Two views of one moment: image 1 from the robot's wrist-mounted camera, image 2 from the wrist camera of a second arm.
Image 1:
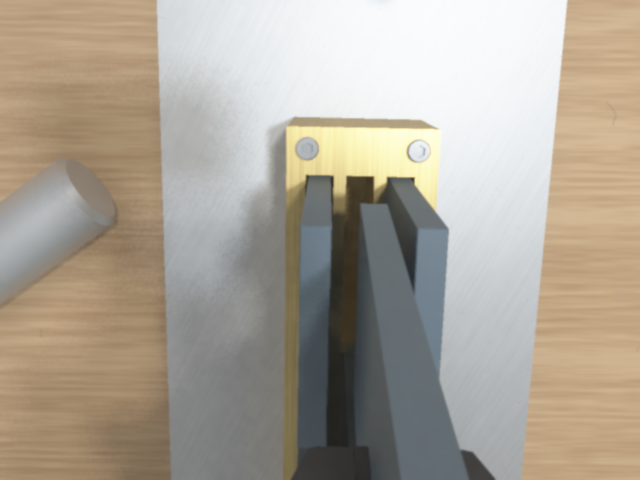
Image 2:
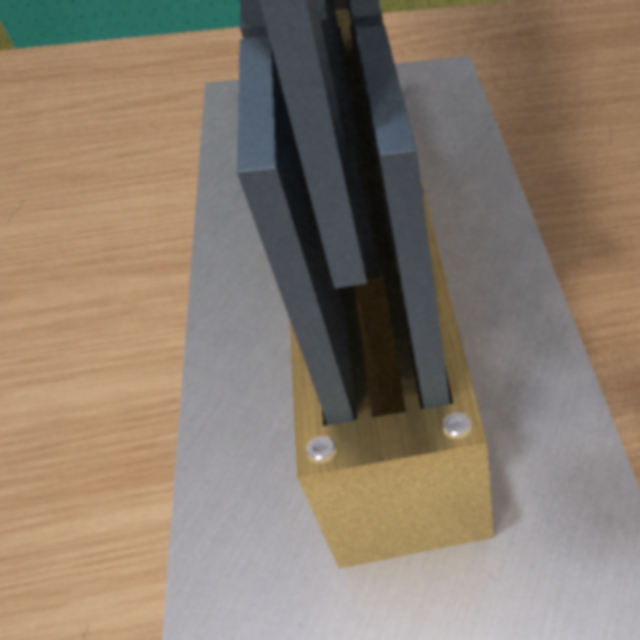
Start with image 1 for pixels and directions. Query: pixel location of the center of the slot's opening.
(357, 261)
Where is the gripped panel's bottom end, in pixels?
(369, 300)
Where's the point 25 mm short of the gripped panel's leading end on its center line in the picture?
(375, 349)
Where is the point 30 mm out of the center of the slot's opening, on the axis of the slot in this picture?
(362, 295)
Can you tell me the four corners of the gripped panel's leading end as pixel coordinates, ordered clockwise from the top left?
(360, 203), (387, 204), (378, 390), (353, 389)
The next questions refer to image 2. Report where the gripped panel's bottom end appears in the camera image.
(342, 219)
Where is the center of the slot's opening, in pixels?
(378, 341)
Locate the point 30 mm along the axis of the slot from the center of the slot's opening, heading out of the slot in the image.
(353, 236)
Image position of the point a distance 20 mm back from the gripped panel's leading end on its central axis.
(320, 118)
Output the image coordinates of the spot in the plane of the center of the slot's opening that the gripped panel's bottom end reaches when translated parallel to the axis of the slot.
(372, 342)
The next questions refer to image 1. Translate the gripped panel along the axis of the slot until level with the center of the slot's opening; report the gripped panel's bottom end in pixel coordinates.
(362, 261)
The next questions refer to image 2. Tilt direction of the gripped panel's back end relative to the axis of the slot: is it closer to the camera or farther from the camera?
farther
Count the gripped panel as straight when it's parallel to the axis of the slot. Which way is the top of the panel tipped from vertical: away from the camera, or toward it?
away
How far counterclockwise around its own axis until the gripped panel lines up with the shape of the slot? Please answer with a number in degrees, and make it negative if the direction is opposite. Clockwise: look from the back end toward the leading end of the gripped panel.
0
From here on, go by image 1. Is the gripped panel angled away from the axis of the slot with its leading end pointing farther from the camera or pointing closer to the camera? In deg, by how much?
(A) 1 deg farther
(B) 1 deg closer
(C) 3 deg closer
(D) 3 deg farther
C
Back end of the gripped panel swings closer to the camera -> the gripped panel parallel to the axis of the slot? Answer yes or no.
yes
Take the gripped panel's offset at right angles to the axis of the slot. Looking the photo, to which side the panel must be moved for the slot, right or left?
Left
